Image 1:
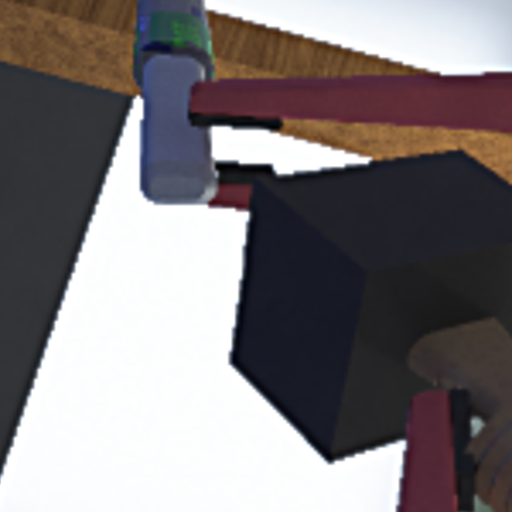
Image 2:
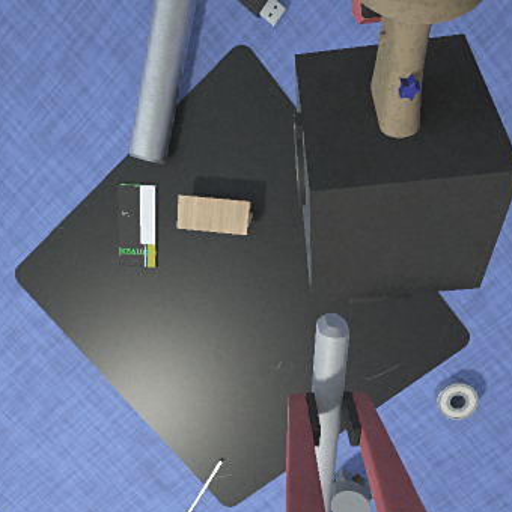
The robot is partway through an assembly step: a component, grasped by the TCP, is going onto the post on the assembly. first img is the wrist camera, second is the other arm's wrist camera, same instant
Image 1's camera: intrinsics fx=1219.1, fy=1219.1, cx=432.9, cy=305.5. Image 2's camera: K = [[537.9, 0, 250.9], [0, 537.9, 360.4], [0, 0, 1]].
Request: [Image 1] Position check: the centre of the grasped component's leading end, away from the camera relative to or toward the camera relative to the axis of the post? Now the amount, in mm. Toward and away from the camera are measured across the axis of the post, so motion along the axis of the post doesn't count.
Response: 1.1 mm toward

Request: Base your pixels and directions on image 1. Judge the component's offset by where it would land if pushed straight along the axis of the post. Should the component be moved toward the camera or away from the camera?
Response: away from the camera

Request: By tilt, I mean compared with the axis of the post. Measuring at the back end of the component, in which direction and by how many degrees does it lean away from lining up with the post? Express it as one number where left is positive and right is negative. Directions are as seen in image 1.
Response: -26°

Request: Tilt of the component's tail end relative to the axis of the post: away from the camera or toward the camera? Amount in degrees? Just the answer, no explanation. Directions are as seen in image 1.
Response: 14° away

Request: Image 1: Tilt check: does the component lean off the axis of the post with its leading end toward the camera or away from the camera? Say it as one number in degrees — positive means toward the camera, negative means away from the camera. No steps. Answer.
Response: 14

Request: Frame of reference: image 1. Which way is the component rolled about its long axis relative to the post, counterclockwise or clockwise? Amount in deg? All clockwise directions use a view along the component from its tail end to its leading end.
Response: 1° clockwise

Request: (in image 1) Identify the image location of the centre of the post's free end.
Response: (178, 188)

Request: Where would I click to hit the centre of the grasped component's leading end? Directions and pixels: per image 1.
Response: (296, 211)

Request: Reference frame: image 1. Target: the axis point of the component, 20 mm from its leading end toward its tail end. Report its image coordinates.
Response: (384, 285)

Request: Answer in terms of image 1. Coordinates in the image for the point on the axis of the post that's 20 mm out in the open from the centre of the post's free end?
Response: (179, 241)

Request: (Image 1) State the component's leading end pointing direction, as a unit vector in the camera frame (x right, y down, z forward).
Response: [-0.61, -0.51, 0.61]

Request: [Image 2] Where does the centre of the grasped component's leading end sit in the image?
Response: (374, 269)

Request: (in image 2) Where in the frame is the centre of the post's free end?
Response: (333, 319)

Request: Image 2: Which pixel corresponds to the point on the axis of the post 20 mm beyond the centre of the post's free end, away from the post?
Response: (341, 234)

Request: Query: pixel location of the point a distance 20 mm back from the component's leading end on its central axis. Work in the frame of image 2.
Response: (384, 185)

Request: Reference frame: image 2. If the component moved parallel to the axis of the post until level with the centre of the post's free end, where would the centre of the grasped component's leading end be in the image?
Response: (364, 351)

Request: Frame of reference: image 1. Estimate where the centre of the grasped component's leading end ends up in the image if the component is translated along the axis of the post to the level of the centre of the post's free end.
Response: (284, 166)
